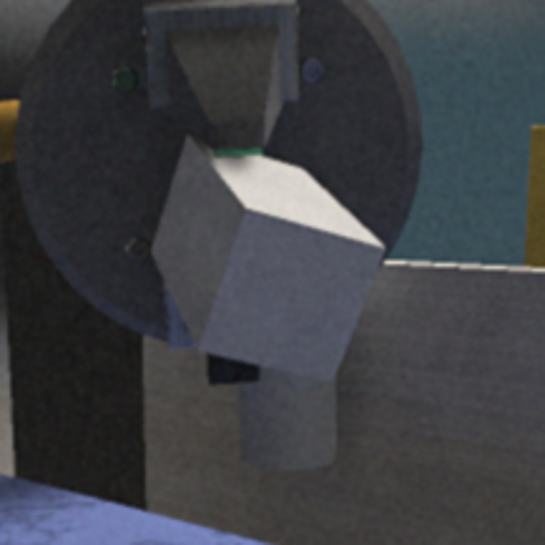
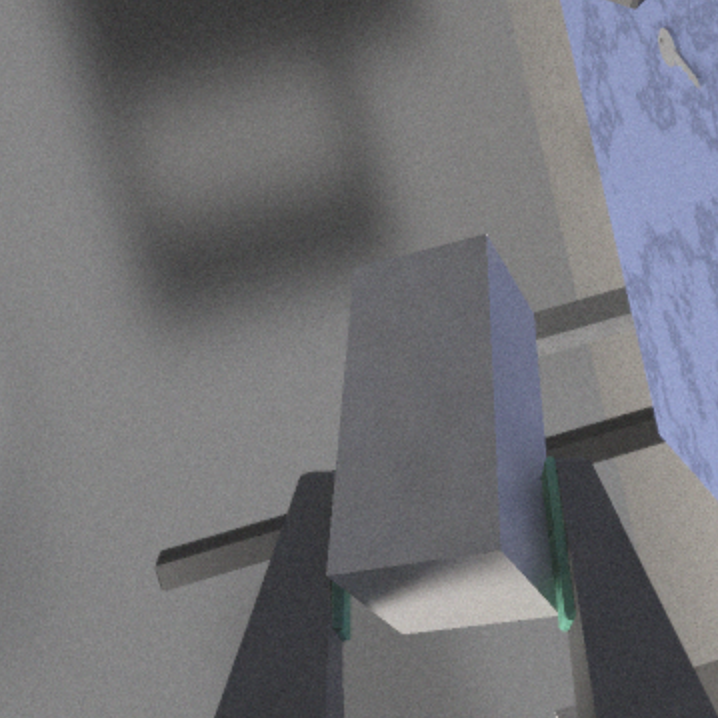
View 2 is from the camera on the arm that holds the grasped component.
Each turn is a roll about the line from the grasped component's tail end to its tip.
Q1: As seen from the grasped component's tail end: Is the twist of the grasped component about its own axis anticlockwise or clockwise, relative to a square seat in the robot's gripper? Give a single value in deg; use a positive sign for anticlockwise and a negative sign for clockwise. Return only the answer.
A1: 21
